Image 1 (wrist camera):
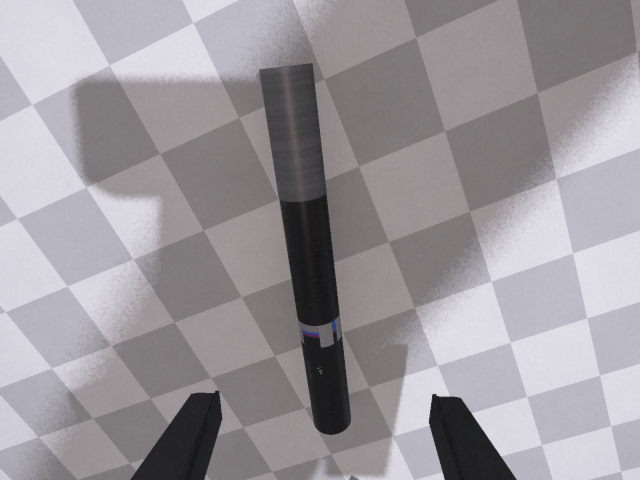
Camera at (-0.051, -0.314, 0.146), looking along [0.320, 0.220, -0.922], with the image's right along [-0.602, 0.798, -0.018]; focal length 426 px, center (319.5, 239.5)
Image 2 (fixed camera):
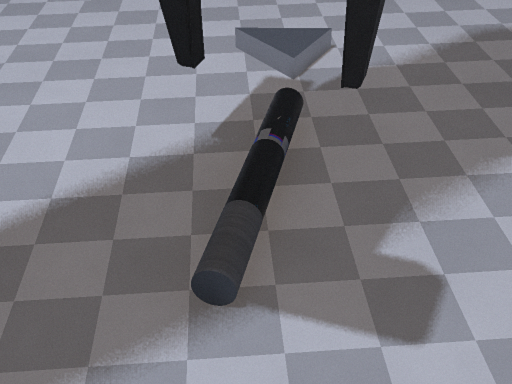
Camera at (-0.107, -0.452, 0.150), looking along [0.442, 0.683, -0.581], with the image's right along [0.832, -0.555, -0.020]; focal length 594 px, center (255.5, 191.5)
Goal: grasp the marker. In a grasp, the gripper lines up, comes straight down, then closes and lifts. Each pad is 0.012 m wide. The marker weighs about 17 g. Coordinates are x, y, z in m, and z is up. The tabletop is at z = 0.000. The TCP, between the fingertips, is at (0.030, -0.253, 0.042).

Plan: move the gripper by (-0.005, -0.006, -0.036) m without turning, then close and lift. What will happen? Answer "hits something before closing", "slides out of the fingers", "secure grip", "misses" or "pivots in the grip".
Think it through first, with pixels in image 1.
Open fingertips: (235, 321) and (406, 323)
Their height above the table: 0.006 m
Way in: clear.
The fingers overlap it by 0.010 m from their tips.
Width at the pads: 0.016 m
Once gripped, the pads press on it head-on.
Weight: about 17 g
Center of mass: (312, 272), 0.022 m horizontally from the middle of where it's gripped
The pads can hold that.
Answer: secure grip

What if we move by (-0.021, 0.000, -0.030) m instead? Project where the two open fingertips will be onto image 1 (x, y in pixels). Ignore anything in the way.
(269, 309) and (451, 311)

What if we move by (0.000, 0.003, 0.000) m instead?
(228, 408) and (437, 412)
